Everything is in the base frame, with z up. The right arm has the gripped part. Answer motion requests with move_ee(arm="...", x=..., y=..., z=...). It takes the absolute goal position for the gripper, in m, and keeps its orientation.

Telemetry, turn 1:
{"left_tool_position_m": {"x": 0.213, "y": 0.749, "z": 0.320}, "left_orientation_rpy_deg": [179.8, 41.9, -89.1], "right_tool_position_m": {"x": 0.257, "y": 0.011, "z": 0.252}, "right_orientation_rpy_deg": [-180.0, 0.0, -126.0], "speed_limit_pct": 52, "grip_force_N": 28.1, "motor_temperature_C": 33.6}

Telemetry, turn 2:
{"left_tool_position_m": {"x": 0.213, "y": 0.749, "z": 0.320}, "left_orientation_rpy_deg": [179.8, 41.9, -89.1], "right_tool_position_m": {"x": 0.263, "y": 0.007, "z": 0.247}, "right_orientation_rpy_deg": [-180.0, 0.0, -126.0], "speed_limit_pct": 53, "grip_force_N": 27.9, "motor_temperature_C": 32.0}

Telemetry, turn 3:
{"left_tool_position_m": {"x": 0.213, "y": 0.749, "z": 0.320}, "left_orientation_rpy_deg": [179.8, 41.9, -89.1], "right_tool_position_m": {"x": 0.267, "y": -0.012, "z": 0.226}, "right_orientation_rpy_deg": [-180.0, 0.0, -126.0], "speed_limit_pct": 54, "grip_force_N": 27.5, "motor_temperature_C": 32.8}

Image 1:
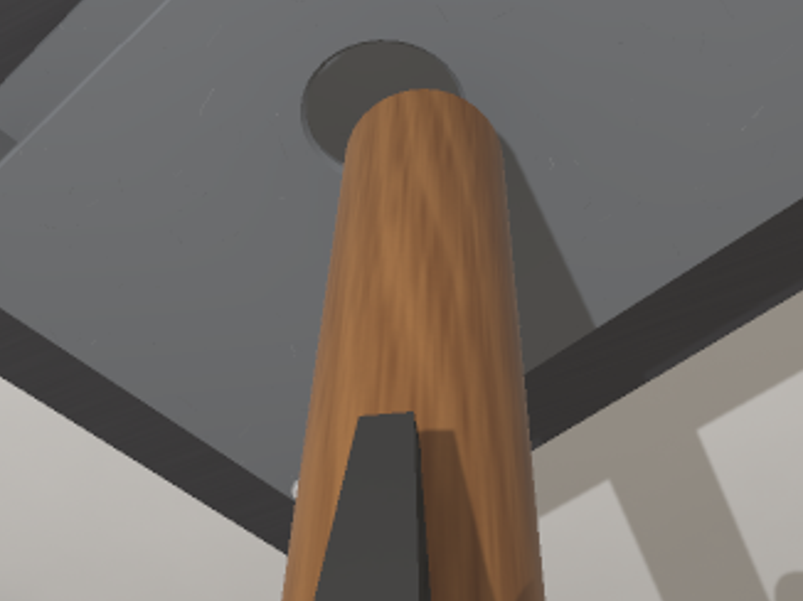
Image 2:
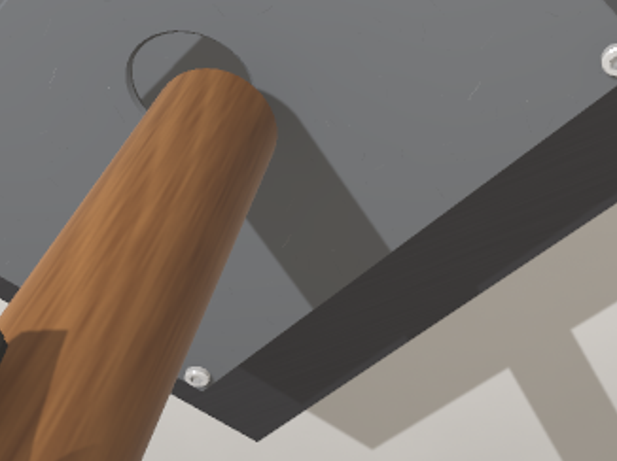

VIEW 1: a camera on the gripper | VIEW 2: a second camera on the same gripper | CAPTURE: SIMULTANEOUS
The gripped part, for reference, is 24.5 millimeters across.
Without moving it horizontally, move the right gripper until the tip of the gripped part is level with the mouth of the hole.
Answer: move_ee(arm="right", x=0.267, y=-0.012, z=0.216)
